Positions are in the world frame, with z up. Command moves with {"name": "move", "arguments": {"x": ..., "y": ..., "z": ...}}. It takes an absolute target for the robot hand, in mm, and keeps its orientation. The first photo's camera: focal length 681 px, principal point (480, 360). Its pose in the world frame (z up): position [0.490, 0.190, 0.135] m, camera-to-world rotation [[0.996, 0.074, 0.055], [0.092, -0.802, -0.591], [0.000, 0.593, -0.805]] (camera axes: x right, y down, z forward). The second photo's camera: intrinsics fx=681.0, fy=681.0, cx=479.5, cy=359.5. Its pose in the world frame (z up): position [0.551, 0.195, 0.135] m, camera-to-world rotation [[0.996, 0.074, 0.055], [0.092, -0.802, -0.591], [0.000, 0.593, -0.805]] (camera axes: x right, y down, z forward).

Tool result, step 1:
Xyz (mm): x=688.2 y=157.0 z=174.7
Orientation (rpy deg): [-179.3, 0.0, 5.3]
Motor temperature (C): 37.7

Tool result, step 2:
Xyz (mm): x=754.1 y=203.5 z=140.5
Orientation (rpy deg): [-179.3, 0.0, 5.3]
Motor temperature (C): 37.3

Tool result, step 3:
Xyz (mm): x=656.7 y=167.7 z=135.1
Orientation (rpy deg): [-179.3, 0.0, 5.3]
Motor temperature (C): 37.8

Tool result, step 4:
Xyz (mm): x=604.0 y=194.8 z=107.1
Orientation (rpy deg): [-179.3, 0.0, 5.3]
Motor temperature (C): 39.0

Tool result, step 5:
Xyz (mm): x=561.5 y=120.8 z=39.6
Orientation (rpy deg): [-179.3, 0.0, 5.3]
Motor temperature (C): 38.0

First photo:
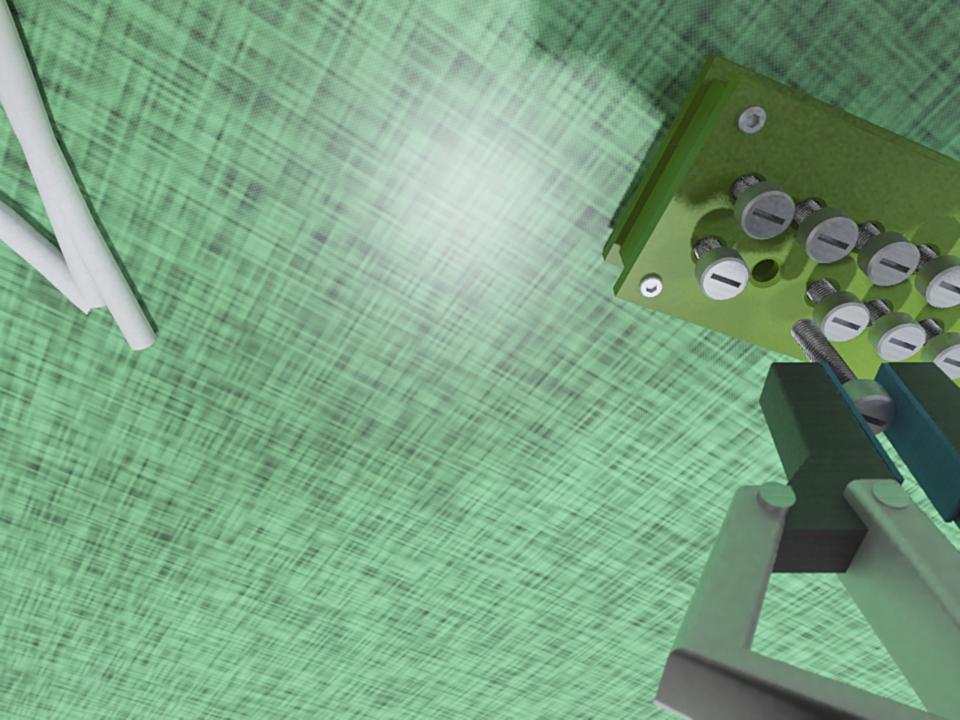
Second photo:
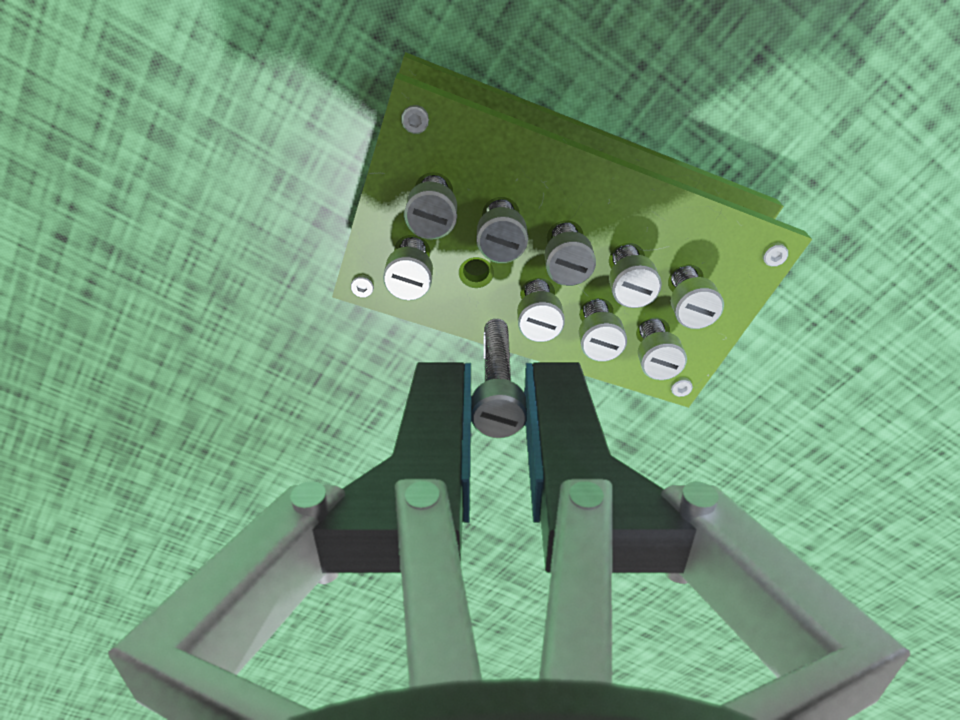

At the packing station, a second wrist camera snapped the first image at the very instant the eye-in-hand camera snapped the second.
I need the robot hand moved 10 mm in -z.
{"name": "move", "arguments": {"x": 561.5, "y": 120.8, "z": 29.6}}
